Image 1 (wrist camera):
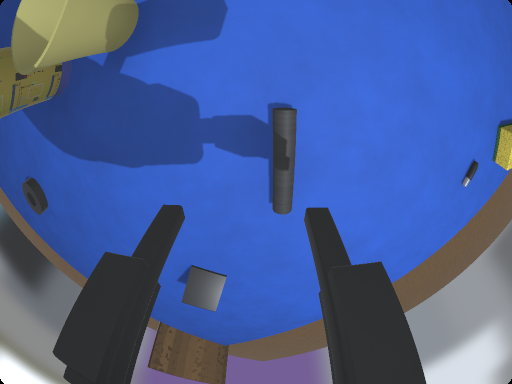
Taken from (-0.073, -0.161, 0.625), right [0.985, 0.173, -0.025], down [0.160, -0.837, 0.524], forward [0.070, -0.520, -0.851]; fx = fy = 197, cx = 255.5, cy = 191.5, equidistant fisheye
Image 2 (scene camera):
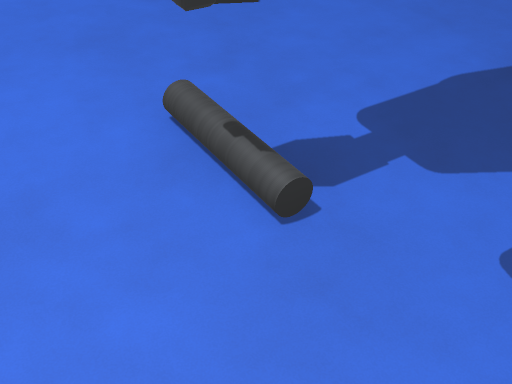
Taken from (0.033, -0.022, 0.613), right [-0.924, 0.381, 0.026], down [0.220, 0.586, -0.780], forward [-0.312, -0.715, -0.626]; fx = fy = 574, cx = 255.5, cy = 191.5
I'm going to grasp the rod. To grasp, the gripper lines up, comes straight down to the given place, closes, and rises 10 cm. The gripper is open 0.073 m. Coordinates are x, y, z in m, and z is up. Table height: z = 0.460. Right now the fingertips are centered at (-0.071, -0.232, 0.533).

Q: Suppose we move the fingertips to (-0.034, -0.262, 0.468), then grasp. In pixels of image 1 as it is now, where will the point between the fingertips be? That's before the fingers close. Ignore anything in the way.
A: (282, 201)

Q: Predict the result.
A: It's held firmly, and lifts cleanly.

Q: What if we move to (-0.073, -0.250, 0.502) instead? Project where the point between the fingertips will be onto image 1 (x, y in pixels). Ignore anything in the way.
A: (240, 204)

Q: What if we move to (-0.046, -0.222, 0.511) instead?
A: (284, 185)
